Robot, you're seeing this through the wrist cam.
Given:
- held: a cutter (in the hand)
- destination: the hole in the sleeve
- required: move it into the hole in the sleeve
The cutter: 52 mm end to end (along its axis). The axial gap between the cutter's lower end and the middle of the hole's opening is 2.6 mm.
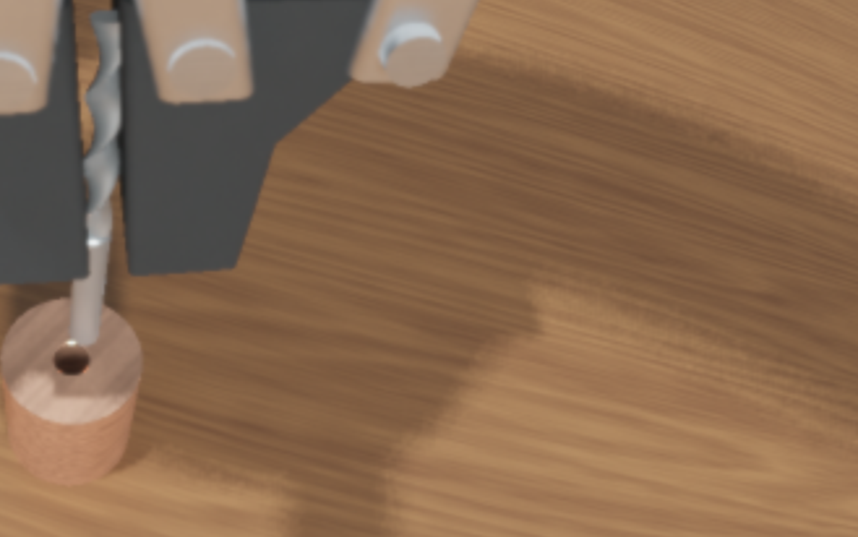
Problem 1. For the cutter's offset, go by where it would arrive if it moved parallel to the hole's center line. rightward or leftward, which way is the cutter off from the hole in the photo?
rightward

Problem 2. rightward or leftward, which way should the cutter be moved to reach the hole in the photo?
leftward

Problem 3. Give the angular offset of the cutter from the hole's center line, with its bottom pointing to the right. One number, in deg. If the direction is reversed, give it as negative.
-1

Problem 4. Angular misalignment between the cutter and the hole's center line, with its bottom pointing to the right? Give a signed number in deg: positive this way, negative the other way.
-1

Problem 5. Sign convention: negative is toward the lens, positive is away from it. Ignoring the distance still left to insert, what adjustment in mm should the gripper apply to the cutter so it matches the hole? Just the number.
-2.2

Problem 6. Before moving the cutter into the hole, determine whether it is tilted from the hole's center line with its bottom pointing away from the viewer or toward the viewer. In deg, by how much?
1 degree away
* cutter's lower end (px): (83, 334)
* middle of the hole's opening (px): (71, 358)
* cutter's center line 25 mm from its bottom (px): (94, 218)
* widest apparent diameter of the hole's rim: 36 px
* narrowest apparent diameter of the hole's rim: 32 px
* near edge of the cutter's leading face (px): (83, 347)
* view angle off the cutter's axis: 27 degrees
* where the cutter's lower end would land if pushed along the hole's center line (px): (83, 344)
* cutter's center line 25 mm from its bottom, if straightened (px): (92, 212)
